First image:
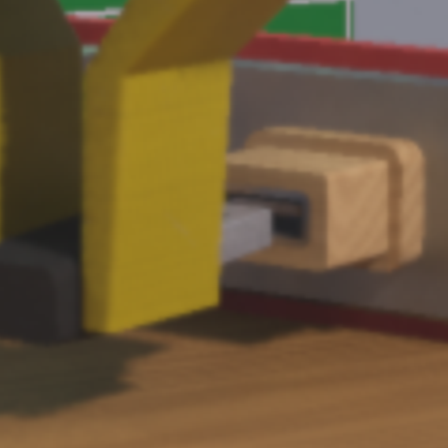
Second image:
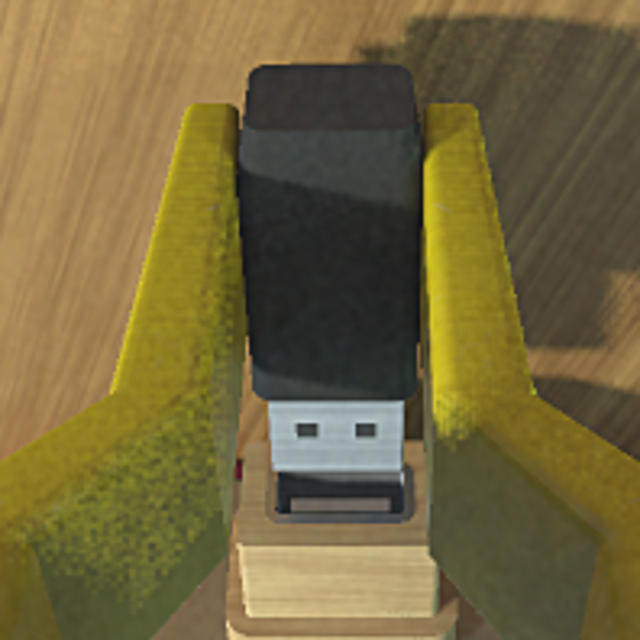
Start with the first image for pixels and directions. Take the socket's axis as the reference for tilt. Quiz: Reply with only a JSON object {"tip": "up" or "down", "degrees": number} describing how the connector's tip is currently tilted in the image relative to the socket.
{"tip": "up", "degrees": 4}
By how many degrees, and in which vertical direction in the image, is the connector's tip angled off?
4° up
